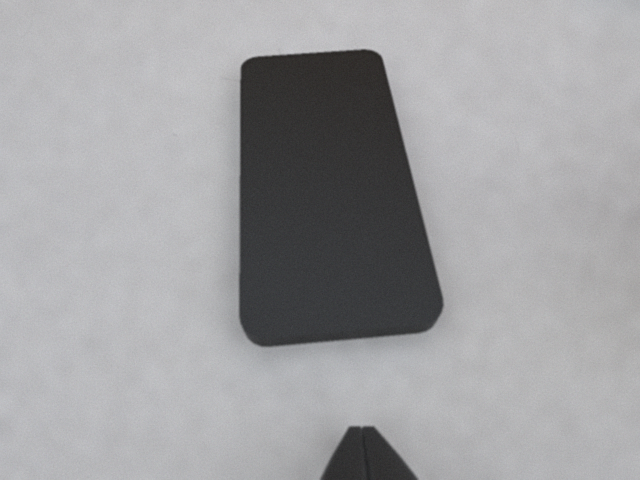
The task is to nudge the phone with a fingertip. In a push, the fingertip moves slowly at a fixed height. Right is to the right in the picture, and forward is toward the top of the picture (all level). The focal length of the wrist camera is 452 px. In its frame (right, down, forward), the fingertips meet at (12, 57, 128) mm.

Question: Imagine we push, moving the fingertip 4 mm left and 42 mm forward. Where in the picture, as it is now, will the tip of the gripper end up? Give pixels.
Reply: (342, 304)

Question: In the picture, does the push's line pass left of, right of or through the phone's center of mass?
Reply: Through it

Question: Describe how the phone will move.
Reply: It slides along with almost no turn.
